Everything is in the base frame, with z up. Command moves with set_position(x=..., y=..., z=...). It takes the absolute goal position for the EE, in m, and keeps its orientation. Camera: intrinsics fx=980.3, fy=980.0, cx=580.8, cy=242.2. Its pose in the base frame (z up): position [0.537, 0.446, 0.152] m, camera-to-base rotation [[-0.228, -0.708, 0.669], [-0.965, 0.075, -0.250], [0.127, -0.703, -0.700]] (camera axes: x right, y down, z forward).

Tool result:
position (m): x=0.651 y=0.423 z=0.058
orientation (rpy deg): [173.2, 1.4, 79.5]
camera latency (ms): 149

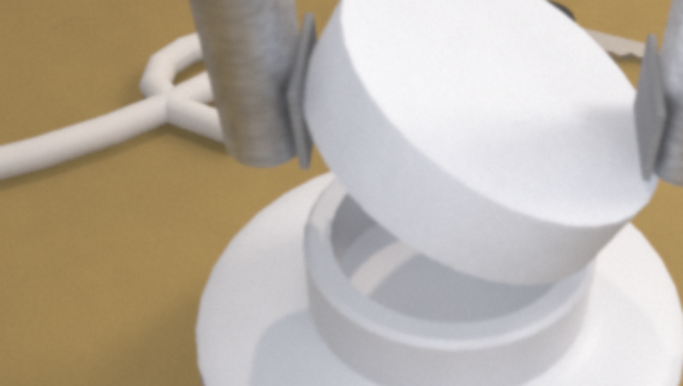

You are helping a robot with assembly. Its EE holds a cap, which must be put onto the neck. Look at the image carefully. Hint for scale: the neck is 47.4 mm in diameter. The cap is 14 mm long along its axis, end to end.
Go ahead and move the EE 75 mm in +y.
set_position(x=0.651, y=0.498, z=0.058)

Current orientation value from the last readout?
[173.2, 1.4, 79.5]

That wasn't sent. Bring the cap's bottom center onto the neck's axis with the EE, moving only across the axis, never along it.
set_position(x=0.649, y=0.425, z=0.058)
